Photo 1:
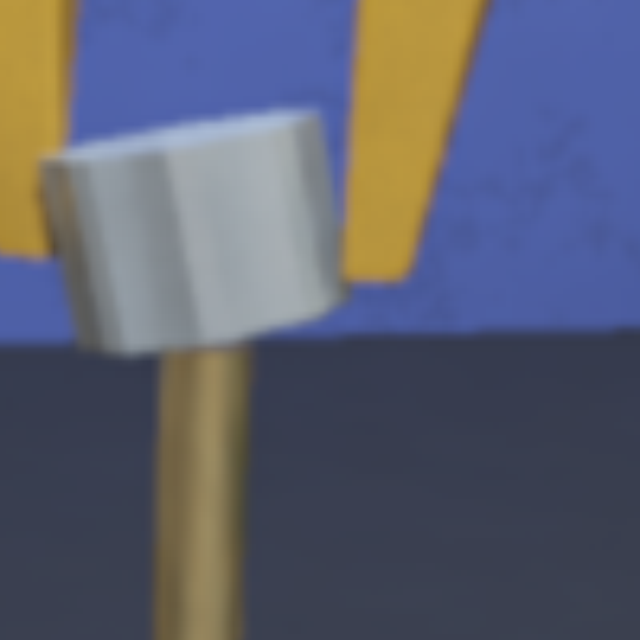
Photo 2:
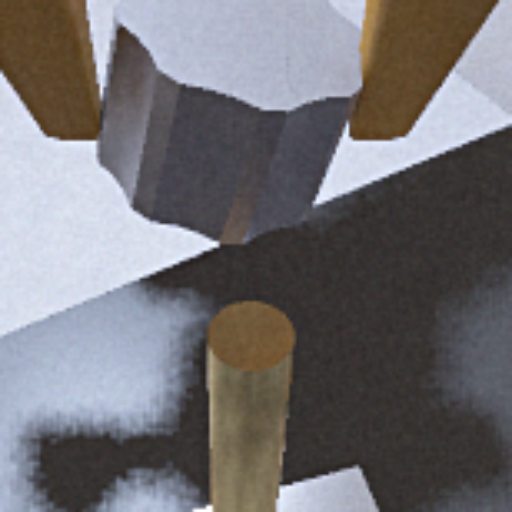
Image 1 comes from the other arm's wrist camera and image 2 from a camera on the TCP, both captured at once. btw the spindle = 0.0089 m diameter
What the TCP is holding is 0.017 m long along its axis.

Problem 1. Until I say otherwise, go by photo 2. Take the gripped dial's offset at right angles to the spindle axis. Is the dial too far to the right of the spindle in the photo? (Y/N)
N
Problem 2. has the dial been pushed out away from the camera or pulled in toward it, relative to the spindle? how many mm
pushed out away from the camera, 19.7 mm
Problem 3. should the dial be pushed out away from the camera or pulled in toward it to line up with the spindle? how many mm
pulled in toward the camera, 19.7 mm
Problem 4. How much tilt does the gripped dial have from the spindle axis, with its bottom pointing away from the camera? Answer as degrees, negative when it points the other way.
0
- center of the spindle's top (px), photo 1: (206,345)
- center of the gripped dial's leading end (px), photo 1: (217,323)
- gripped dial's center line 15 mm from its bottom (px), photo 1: (185,161)
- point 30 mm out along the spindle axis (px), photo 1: (217,38)
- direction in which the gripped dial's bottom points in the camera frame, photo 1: [0.15, 0.97, 0.21]
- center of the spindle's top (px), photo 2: (250,335)
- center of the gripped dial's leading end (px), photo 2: (209,161)
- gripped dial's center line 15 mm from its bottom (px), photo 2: (241,46)
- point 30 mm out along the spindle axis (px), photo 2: (259,87)
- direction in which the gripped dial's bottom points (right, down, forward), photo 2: [-0.22, 0.64, 0.74]
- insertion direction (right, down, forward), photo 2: [0.00, 0.65, 0.76]
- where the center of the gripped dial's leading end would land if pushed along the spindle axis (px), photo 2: (210,199)
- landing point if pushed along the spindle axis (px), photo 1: (214,385)
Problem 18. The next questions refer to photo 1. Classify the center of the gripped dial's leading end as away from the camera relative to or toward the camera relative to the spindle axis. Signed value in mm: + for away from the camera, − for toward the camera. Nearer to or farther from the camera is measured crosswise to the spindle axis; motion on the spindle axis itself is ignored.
-20.2
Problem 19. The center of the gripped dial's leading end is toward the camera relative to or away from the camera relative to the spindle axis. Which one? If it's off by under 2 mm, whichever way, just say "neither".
toward
